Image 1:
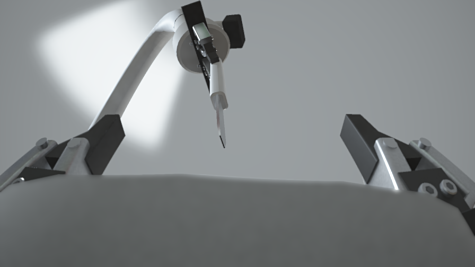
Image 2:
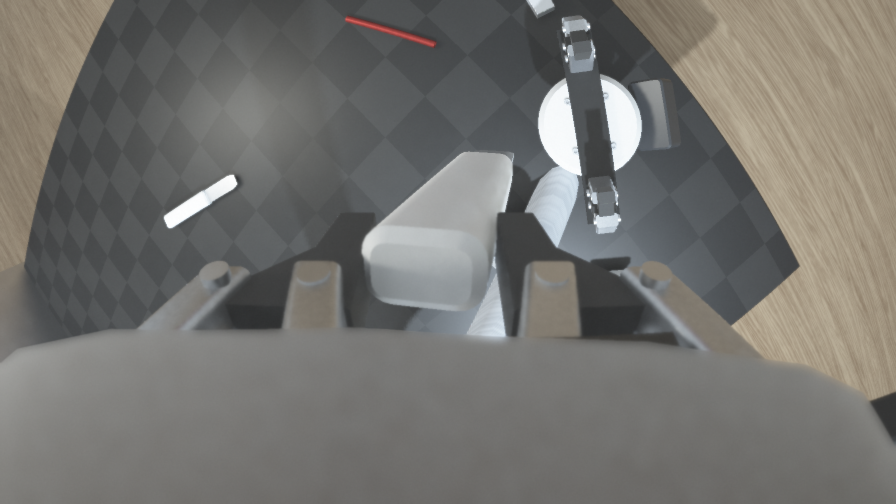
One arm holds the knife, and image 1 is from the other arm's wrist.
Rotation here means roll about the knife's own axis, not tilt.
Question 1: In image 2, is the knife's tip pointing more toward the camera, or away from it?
away
